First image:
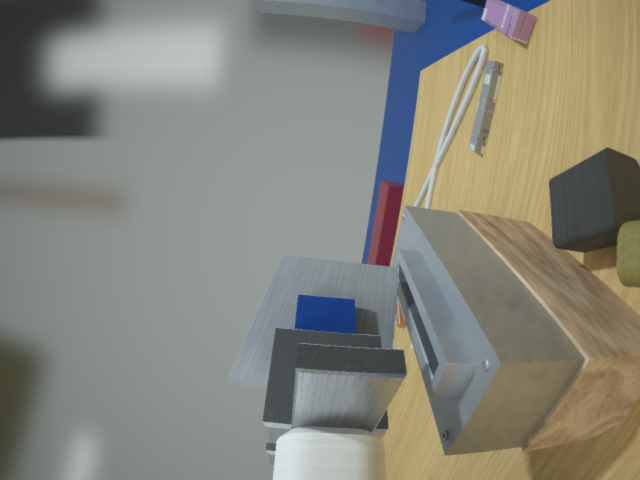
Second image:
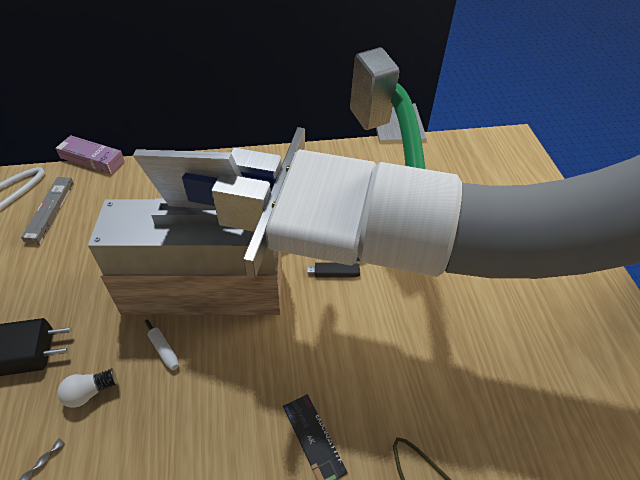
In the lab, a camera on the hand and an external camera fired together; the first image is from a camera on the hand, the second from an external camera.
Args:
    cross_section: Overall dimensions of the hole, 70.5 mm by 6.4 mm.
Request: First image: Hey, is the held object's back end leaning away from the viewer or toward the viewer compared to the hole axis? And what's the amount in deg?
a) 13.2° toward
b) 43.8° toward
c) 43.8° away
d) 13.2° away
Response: d

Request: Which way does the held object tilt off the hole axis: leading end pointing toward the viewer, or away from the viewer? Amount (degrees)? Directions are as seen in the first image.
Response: toward, 13.2°

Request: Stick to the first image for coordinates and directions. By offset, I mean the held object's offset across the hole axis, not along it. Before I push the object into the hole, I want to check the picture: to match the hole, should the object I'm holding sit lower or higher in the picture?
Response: higher

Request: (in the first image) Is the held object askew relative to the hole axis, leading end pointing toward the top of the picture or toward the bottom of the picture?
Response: down

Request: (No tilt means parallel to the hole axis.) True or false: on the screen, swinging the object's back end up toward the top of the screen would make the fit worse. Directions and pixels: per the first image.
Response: True

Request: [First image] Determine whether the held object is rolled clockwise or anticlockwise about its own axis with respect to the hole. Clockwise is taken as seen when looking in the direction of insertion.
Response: clockwise
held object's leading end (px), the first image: [394, 329]
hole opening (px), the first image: [412, 309]
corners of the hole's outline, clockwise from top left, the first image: [398, 262], [437, 363], [431, 377], [395, 274]
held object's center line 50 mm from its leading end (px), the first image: [273, 313]
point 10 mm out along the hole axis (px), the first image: [389, 308]
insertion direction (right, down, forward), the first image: [0.99, 0.11, 0.05]
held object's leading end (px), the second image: [211, 206]
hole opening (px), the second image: [206, 206]
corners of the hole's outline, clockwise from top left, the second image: [160, 203], [253, 203], [253, 210], [158, 209]
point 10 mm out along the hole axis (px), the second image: [204, 197]
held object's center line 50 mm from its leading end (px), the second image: [184, 160]
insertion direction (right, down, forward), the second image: [-0.01, 0.65, 0.76]
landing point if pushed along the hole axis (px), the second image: [213, 213]
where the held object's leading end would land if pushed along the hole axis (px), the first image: [411, 330]

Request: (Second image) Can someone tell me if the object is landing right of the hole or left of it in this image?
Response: It's landing right of it.

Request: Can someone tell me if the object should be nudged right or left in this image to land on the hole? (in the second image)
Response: It should be nudged left.

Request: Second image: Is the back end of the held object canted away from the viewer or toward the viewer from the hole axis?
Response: toward

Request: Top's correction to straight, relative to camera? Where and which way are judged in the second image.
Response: 2.6° away from the camera.
